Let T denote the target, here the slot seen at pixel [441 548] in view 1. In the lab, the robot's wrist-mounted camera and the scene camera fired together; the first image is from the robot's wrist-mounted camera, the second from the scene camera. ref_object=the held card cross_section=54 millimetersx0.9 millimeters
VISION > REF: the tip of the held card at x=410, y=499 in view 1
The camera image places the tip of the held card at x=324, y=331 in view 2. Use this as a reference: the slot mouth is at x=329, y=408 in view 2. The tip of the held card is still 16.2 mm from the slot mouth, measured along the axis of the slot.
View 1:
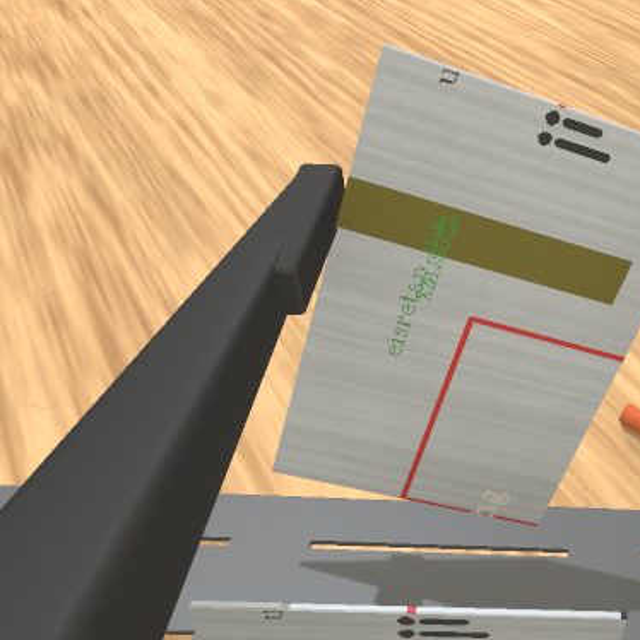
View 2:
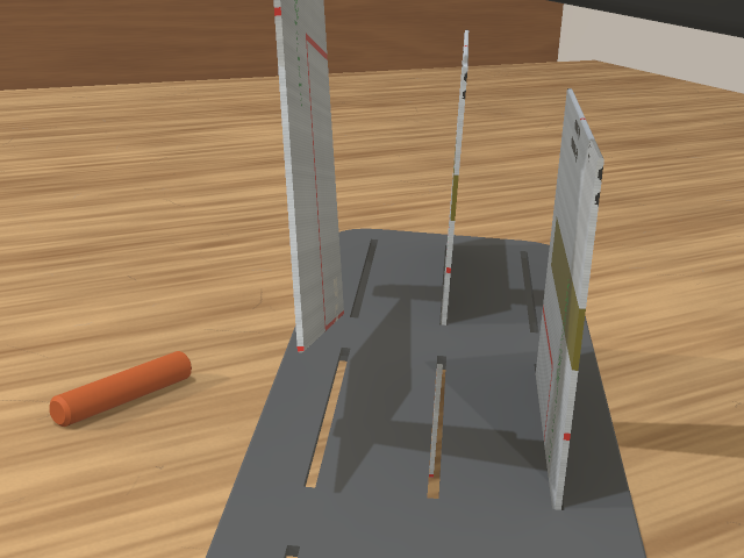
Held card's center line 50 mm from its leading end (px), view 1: x=487, y=300
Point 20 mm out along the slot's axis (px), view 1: x=442, y=493
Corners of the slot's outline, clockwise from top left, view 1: x=313, y=540, x=565, y=548, x=566, y=556, x=311, y=548
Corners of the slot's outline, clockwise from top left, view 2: x=341, y=348, x=350, y=349, x=315, y=485, x=303, y=484
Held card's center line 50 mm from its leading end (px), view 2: x=302, y=10
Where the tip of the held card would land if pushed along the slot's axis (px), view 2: x=319, y=424
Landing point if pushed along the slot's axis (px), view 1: x=411, y=543
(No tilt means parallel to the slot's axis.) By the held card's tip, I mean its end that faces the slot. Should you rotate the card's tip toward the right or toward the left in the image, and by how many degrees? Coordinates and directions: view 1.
Toward the right, 16°
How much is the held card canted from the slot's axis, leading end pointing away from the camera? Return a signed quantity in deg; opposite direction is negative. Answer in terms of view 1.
-6
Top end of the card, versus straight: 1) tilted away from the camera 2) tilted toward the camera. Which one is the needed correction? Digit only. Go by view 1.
2
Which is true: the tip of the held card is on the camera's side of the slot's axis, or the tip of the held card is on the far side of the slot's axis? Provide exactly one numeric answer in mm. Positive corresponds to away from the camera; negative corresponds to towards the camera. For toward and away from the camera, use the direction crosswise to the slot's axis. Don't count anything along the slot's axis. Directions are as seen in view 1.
1.8
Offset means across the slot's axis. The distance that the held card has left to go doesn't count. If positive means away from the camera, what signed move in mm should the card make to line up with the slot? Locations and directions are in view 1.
-1.8 mm
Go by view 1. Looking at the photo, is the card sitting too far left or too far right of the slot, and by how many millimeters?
Too far left, 6.3 mm
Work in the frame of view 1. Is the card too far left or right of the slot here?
left
